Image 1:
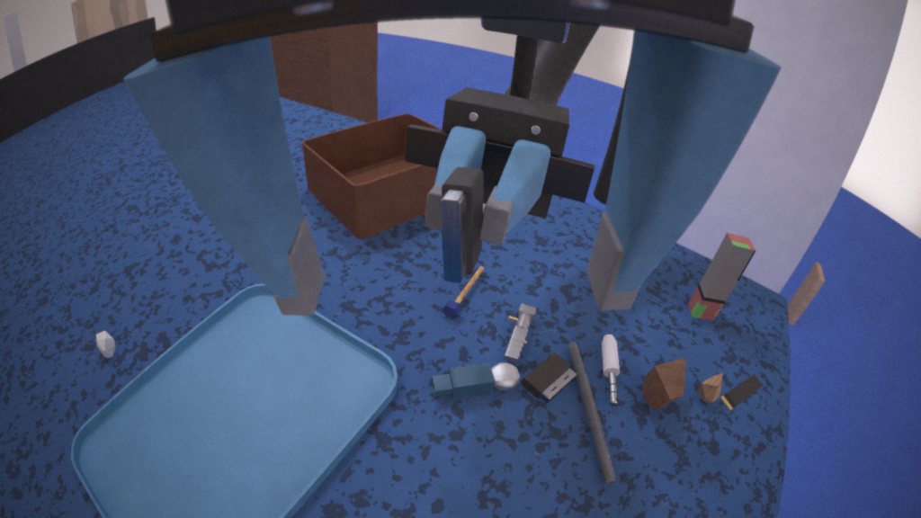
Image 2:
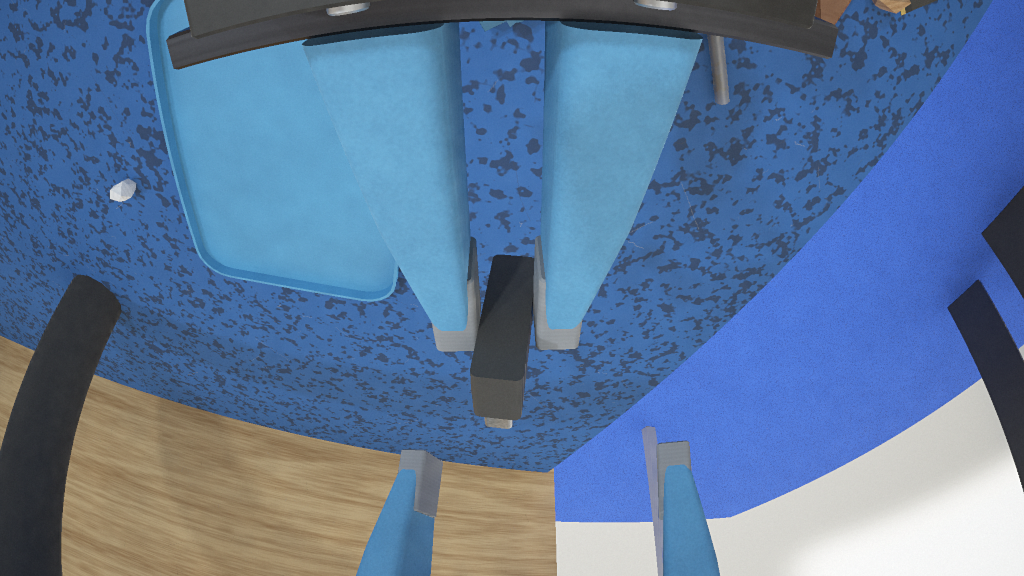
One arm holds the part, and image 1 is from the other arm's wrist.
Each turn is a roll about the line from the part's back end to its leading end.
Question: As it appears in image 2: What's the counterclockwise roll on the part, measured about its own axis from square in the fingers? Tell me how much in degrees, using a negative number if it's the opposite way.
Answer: -7.6
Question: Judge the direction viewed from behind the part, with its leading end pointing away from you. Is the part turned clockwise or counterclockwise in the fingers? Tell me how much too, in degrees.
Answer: 7.6° clockwise
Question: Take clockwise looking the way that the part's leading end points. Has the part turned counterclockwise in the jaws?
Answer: No
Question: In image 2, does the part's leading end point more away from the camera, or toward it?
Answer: Away
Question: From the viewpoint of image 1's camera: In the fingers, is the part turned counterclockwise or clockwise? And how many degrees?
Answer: 7.6° counterclockwise
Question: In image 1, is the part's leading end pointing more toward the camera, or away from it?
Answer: Toward
